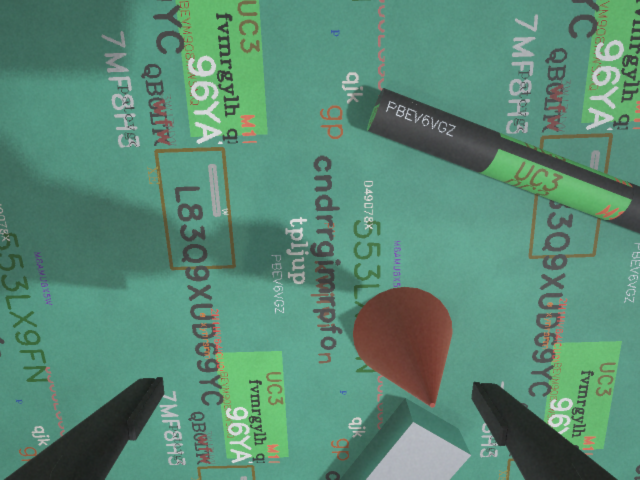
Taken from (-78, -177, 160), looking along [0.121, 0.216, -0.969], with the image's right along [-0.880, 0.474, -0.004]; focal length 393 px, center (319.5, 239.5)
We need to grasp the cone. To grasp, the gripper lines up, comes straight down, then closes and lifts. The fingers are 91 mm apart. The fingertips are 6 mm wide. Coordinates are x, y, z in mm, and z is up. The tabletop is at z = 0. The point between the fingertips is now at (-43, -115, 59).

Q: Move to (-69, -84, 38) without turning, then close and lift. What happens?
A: It's held firmly, and lifts cleanly.
